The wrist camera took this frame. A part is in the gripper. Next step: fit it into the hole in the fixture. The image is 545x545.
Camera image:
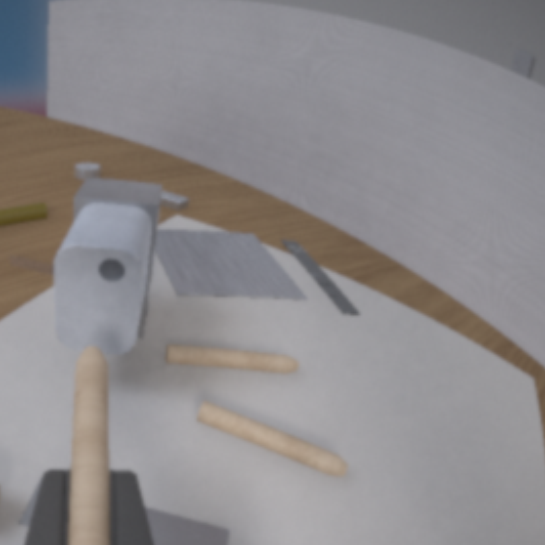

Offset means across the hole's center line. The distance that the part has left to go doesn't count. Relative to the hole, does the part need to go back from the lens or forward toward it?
Forward toward the lens, 5.1 mm.

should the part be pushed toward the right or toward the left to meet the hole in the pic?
toward the left

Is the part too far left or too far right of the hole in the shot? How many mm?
Right, 1.7 mm

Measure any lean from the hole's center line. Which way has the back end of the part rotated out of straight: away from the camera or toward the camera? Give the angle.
Away from the camera, 5°

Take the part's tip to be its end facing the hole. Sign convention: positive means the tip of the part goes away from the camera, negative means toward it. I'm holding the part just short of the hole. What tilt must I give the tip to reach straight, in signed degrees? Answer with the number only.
5

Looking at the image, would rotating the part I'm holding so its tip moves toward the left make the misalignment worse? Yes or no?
Yes
